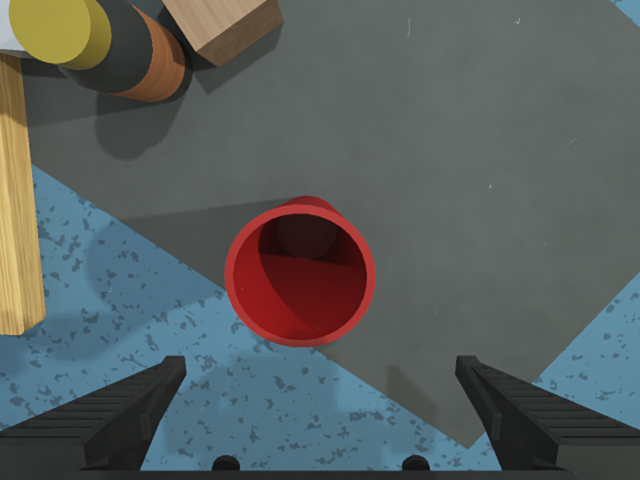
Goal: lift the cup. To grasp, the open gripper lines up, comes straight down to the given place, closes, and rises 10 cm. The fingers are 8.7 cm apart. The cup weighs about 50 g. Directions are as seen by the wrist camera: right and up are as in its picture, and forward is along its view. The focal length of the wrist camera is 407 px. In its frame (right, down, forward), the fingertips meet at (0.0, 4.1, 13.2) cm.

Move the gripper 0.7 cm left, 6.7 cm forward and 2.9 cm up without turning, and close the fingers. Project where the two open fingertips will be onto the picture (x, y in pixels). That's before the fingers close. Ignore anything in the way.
(217, 263) and (395, 263)

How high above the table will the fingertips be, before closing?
6.1 cm

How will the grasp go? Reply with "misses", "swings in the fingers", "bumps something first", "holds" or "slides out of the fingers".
holds
